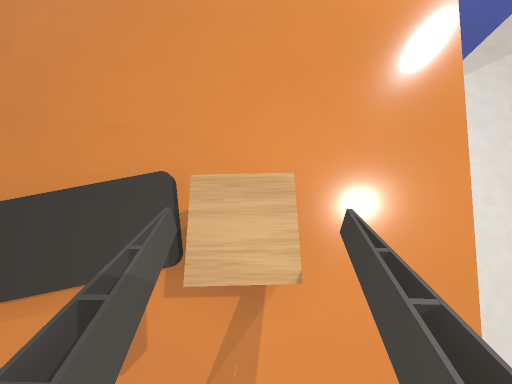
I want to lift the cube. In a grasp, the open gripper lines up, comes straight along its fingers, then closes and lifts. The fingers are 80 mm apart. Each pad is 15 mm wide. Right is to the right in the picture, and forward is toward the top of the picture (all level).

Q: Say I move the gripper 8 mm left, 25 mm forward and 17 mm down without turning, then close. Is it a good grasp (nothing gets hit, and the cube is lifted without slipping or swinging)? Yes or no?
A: Yes

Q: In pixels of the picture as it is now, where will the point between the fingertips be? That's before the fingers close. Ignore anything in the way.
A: (244, 182)

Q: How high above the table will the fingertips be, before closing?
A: 54 mm
